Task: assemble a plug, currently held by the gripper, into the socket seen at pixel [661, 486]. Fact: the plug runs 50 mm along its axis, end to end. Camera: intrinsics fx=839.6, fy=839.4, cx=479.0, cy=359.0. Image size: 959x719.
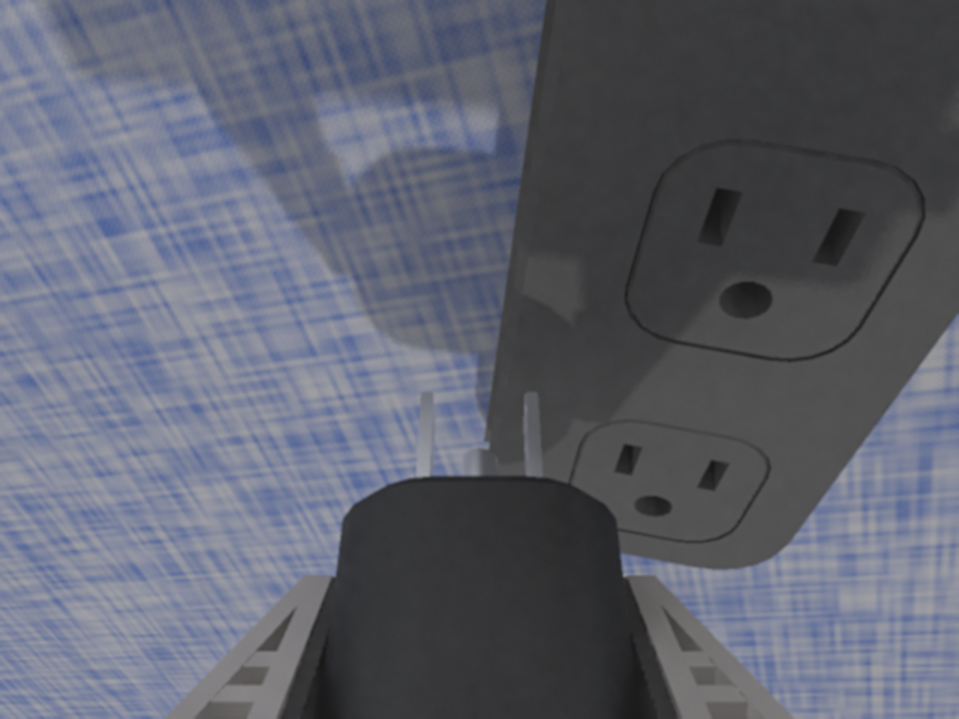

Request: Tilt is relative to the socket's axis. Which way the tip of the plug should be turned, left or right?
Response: It should be turned to the right.
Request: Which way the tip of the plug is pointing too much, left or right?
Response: It points too much to the left.
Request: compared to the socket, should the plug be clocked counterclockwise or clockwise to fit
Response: clockwise
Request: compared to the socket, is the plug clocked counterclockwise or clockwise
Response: counterclockwise
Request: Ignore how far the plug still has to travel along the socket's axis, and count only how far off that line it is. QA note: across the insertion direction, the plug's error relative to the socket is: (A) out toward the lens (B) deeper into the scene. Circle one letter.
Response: A
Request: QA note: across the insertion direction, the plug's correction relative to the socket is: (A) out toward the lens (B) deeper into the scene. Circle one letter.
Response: B
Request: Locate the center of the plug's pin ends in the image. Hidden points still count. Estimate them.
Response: (479, 430)
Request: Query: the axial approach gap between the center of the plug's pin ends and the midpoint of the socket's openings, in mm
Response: 10.4 mm
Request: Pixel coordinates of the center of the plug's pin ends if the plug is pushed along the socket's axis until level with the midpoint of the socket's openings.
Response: (492, 370)
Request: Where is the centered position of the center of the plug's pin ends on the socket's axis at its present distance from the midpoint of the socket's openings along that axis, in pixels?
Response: (659, 546)
